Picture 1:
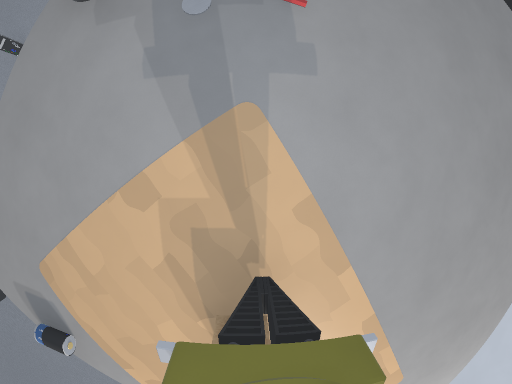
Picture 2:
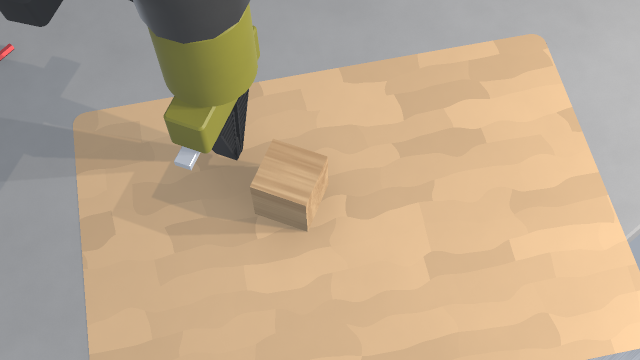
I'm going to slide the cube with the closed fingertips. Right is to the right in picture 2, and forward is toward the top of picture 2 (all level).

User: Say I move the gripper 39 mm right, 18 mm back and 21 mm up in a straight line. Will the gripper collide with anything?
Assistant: Yes
